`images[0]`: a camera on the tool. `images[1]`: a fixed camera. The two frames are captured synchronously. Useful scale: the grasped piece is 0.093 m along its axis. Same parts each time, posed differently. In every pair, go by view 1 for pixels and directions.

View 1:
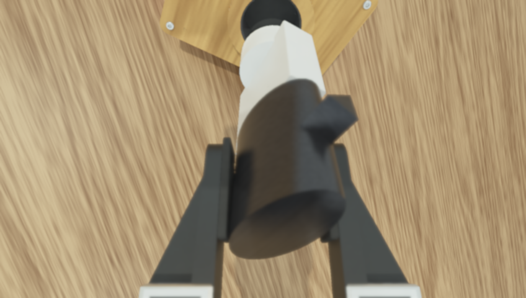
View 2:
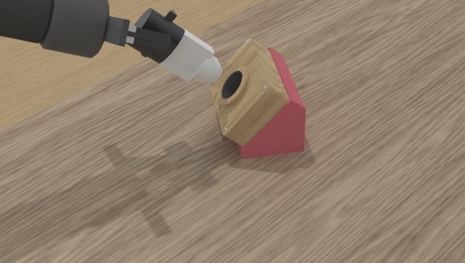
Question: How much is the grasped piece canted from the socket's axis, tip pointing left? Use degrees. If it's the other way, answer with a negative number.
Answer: 0.0
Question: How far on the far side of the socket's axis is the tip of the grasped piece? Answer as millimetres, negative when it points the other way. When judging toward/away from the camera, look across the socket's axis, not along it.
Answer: 0
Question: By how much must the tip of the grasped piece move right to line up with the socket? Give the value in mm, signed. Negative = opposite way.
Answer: 0

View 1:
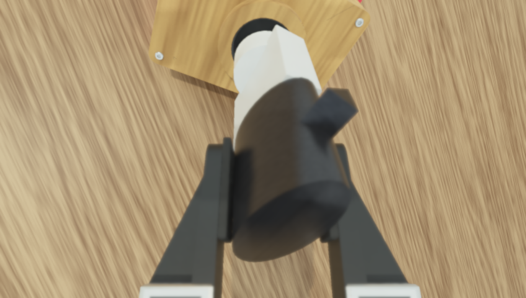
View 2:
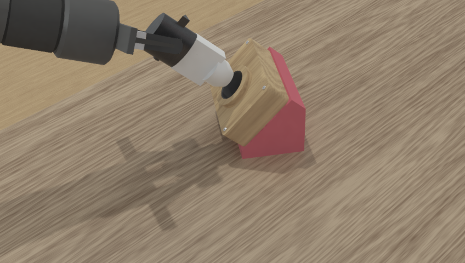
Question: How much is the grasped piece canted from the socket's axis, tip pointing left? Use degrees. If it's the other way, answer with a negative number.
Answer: 0.0
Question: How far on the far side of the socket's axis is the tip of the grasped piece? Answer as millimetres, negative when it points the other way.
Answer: -3
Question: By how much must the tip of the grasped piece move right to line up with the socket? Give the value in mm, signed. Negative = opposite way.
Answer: 0

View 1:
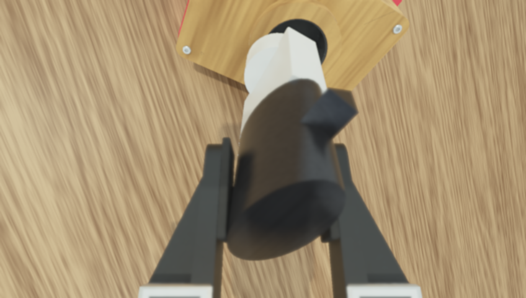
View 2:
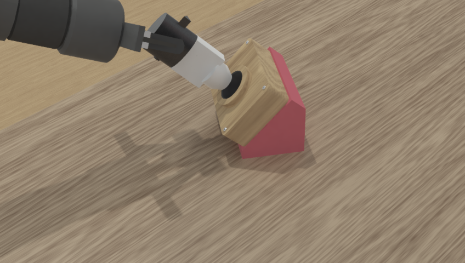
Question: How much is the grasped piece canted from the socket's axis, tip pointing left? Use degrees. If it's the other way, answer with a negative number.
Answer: -1.1
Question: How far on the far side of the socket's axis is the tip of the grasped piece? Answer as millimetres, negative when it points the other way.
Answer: -2
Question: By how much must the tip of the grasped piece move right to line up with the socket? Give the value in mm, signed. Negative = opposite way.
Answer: 9
